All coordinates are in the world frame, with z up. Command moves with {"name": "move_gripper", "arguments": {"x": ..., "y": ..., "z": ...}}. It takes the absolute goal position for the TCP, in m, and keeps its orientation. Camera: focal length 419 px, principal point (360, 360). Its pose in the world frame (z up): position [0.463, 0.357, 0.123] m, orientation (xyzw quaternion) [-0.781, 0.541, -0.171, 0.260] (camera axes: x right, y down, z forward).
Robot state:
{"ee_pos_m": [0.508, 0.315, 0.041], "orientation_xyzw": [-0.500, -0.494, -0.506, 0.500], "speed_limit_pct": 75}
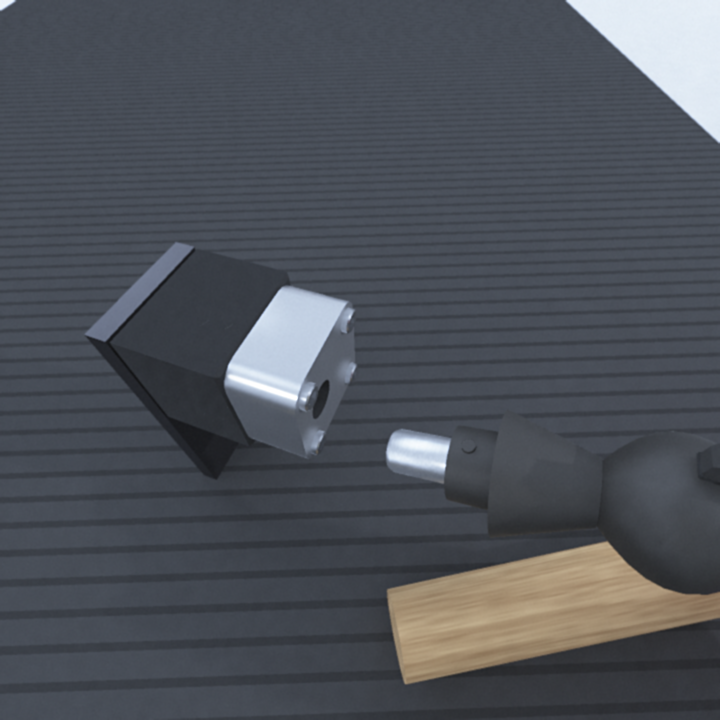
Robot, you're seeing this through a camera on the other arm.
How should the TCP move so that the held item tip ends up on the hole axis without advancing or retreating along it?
{"name": "move_gripper", "arguments": {"x": 0.514, "y": 0.315, "z": 0.043}}
